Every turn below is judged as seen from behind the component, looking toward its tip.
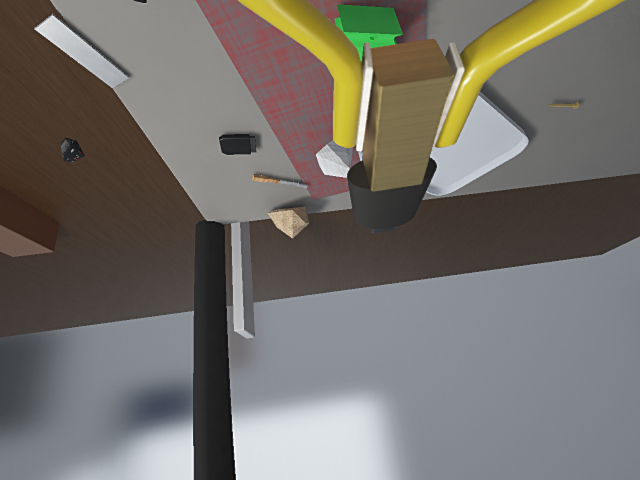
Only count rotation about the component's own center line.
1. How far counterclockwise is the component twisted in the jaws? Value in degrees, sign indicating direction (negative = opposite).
7.7

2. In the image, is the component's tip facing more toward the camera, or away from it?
Away

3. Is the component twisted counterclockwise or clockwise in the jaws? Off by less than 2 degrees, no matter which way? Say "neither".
Counterclockwise
